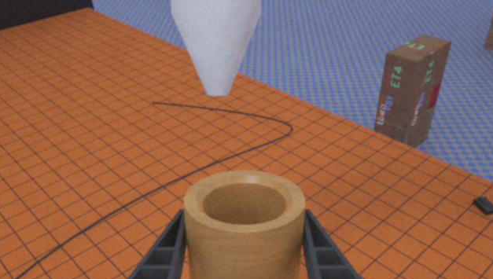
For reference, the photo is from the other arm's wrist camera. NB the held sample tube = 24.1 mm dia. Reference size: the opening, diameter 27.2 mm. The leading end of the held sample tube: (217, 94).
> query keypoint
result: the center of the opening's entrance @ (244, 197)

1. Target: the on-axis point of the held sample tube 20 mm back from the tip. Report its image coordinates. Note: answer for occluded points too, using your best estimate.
(216, 20)
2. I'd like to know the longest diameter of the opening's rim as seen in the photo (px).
85 px
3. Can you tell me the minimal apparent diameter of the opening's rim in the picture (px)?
43 px
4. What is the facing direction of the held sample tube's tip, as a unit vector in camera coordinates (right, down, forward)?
[0.00, 0.95, 0.32]
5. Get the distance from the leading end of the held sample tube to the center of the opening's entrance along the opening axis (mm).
33.9 mm
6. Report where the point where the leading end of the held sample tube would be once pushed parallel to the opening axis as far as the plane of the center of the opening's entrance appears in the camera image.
(220, 196)
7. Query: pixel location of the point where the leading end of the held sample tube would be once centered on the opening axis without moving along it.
(244, 95)
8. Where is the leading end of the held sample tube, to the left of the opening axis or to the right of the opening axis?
Left
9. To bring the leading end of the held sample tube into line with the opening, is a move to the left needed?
No
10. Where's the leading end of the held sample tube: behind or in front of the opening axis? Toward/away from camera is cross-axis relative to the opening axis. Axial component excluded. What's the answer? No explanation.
Behind
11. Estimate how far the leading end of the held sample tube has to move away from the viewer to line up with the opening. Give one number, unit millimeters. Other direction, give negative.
-1.0
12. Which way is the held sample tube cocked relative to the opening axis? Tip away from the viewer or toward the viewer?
Toward
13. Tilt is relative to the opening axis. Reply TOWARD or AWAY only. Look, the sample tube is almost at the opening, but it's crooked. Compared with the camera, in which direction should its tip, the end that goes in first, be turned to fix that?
AWAY
